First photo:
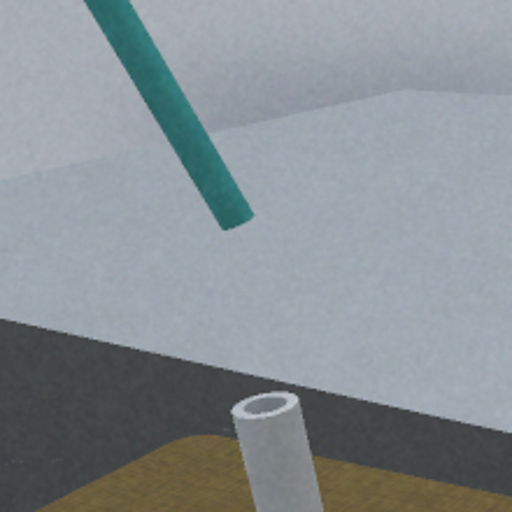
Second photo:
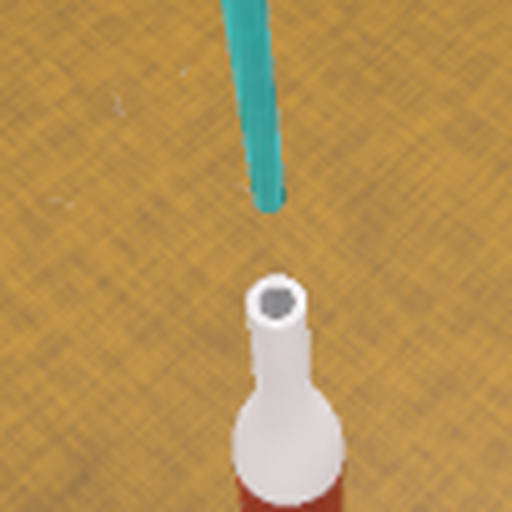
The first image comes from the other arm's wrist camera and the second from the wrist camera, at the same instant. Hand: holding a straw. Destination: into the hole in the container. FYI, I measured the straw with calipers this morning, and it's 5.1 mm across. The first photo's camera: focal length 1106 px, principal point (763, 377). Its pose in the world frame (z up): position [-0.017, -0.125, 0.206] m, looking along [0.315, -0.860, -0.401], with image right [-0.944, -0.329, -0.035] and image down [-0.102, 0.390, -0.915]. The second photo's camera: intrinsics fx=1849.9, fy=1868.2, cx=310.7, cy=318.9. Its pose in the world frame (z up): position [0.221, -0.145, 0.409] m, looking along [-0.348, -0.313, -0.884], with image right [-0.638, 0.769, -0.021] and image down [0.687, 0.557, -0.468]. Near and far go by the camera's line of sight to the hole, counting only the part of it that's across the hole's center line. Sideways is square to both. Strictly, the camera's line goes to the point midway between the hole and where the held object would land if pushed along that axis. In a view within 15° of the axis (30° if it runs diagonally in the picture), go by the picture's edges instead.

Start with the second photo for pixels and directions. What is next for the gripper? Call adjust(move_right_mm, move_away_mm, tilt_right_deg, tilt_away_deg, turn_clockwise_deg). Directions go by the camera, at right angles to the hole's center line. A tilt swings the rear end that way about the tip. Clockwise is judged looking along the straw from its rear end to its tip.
adjust(-0.2, -2.2, 1, 17, 0)
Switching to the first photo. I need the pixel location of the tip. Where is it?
(238, 222)
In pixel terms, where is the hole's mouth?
(265, 405)
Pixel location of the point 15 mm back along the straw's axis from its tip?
(183, 129)
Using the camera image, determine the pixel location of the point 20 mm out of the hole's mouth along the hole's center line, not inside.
(237, 286)
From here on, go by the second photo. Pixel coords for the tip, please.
(269, 197)
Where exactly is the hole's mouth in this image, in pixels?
(276, 302)
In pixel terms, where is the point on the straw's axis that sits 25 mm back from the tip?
(263, 151)
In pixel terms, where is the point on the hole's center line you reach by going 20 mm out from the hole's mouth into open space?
(271, 242)
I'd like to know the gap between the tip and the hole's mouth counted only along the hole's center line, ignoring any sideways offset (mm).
30
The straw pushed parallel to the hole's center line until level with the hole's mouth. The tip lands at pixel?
(276, 290)
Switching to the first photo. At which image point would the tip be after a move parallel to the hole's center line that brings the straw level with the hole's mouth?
(280, 402)
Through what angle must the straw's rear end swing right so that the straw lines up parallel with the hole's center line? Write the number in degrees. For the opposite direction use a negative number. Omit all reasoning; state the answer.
16.7
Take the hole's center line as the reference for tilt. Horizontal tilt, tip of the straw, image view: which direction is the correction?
Left
